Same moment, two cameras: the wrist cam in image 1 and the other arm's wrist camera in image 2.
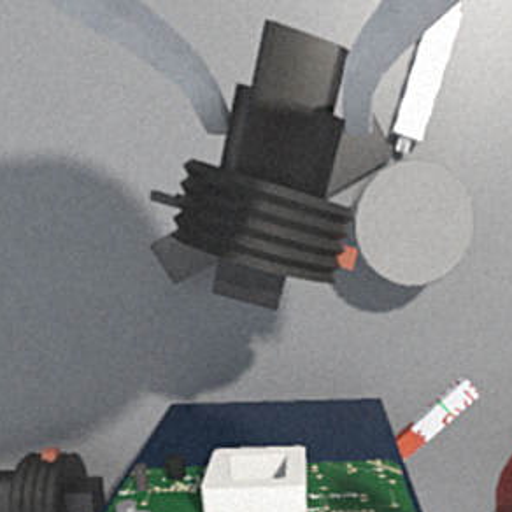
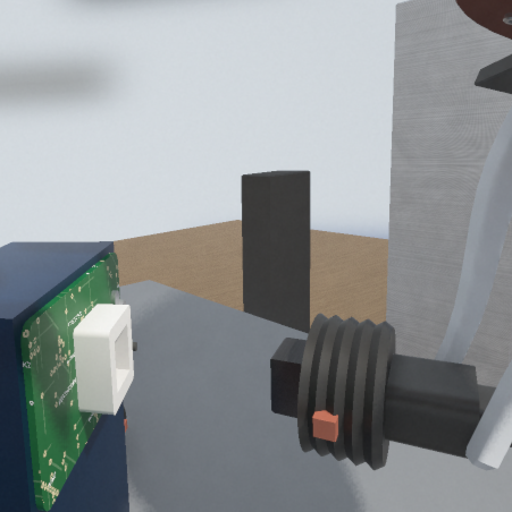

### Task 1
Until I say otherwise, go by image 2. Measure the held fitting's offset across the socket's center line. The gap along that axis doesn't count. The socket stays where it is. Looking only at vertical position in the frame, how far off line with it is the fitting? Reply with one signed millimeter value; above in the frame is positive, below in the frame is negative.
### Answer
-1.7 mm
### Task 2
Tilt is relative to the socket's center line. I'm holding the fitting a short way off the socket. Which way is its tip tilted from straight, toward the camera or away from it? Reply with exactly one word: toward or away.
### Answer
away
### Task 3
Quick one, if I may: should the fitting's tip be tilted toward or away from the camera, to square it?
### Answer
Toward
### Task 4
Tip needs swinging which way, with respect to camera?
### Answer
Toward the camera.
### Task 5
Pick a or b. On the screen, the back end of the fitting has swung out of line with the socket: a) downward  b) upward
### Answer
a
